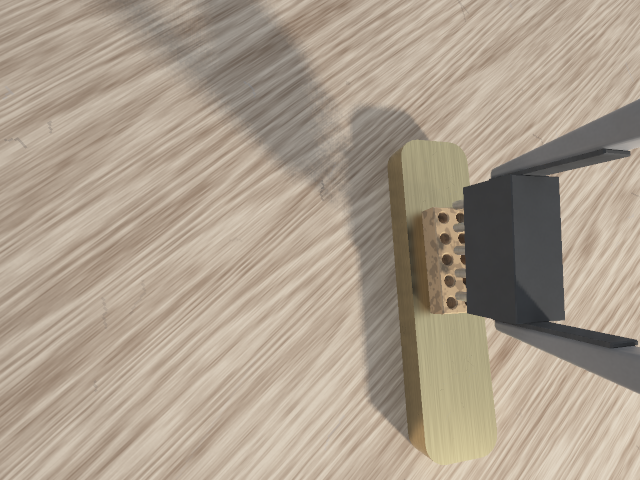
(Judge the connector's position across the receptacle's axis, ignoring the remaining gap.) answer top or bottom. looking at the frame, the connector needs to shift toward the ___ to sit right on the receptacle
bottom
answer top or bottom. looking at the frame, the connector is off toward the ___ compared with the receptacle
top
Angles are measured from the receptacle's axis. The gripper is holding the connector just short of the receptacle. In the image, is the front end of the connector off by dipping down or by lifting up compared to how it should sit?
up
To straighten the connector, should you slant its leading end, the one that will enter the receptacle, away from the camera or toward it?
toward
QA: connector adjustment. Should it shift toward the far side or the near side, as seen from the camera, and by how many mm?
Far side, 0.8 mm
